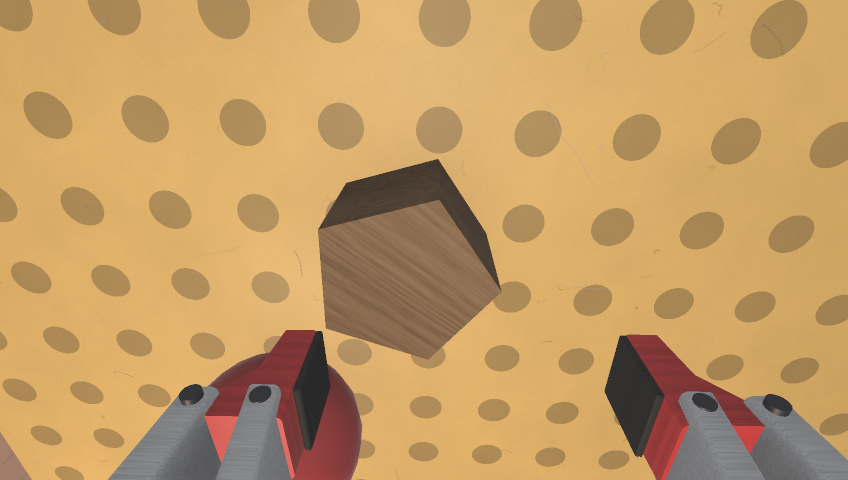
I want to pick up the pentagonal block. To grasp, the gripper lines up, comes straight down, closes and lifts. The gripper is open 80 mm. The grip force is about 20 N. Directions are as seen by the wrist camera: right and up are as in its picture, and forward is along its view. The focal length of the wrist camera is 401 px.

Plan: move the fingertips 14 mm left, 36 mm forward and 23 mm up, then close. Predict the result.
It's held firmly, and lifts cleanly.

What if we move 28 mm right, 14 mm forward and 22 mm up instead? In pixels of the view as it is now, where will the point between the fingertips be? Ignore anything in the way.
[551, 279]
